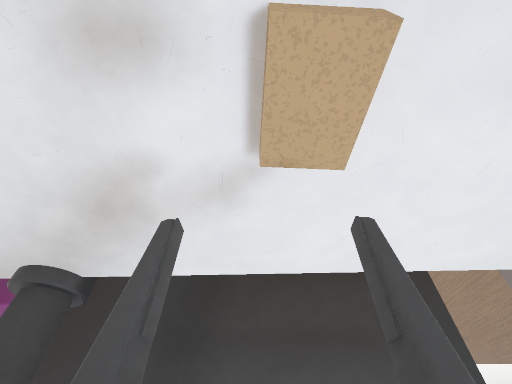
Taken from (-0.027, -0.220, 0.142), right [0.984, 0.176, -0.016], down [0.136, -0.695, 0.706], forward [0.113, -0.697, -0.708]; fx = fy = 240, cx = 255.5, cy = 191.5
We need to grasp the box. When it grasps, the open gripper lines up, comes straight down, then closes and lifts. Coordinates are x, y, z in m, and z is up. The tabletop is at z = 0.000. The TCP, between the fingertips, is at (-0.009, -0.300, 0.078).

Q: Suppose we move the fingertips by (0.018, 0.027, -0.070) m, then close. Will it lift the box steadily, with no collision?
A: Yes.

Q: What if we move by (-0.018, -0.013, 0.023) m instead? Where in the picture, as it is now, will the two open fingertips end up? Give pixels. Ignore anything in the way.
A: (123, 284) and (309, 283)

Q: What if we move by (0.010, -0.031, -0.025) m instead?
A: (210, 224) and (333, 222)

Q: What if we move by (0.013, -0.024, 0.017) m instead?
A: (204, 287) and (366, 287)

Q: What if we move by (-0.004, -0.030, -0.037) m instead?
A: (191, 205) and (308, 203)
